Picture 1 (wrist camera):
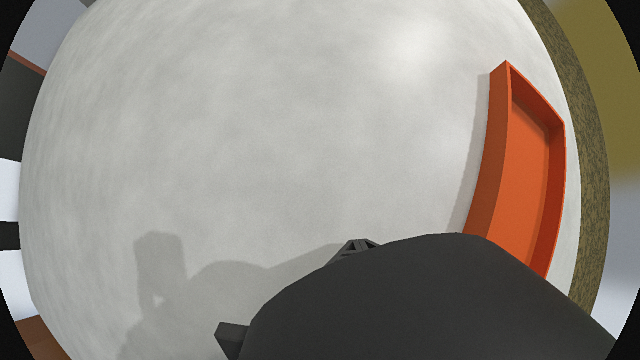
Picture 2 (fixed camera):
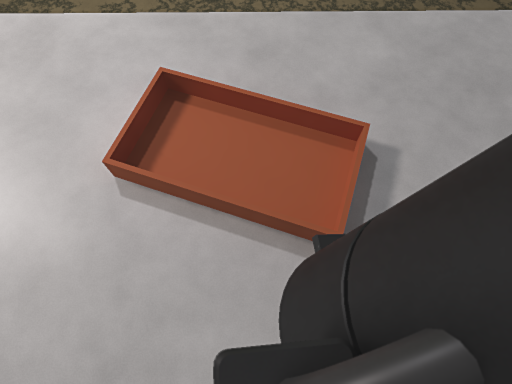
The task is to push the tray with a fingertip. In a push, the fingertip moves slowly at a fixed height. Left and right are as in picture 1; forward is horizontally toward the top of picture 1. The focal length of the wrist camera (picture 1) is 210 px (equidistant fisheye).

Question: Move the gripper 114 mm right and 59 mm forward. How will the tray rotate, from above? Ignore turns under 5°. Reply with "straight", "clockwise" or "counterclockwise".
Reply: clockwise

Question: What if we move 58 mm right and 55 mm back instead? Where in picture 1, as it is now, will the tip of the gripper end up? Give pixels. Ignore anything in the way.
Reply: (443, 322)

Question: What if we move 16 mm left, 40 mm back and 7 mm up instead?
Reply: (324, 326)

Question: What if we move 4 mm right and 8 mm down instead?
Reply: (362, 244)
